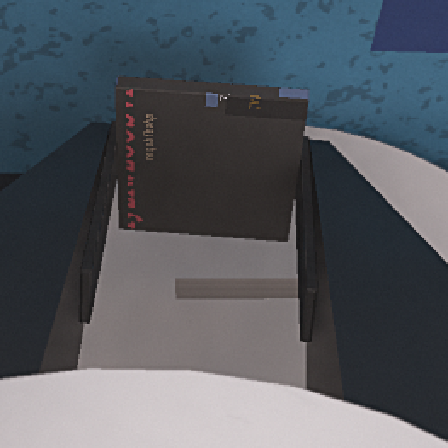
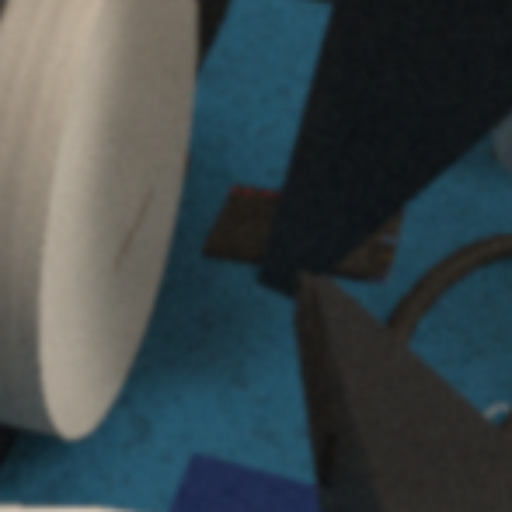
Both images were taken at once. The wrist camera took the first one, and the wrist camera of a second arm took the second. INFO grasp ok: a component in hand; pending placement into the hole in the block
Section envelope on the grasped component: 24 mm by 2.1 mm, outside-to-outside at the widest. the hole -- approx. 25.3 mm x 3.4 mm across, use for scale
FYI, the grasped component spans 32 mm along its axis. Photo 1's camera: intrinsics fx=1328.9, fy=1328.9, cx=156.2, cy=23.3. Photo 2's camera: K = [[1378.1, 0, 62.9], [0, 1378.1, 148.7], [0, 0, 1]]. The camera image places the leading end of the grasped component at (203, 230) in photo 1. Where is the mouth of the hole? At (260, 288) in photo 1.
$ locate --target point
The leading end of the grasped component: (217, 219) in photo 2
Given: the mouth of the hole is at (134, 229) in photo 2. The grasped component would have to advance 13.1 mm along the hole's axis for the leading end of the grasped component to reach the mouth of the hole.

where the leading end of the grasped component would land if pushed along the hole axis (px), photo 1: (199, 281)
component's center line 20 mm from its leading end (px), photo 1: (208, 145)
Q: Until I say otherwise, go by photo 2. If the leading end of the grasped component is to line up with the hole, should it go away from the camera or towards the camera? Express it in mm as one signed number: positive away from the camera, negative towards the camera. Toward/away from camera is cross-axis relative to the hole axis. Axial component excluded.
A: -8.0
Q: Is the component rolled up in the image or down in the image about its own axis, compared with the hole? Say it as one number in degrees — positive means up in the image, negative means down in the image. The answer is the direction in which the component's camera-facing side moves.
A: 6
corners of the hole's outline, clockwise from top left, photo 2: (154, 182), (154, 197), (112, 279), (112, 263)
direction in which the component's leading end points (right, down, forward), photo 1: [-0.01, 0.67, 0.75]
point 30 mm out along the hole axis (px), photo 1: (278, 162)
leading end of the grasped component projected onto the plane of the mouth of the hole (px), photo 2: (148, 206)
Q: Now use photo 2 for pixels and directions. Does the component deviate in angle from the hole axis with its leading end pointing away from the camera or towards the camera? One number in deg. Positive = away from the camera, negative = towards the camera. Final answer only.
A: 1
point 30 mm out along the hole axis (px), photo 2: (300, 261)
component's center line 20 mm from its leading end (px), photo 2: (328, 235)
